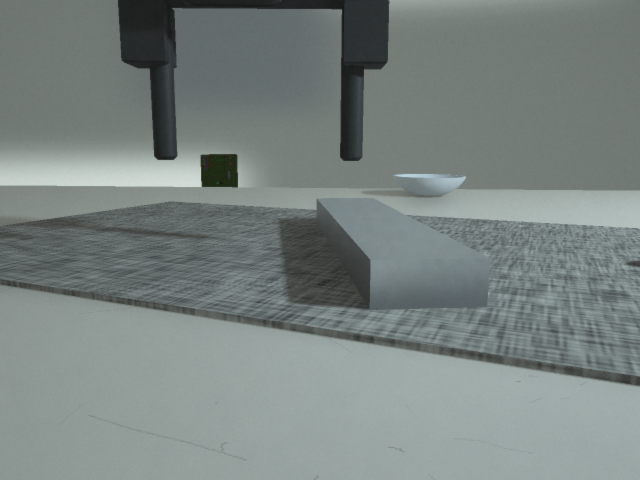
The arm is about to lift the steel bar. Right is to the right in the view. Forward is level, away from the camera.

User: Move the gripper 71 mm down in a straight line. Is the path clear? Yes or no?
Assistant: No
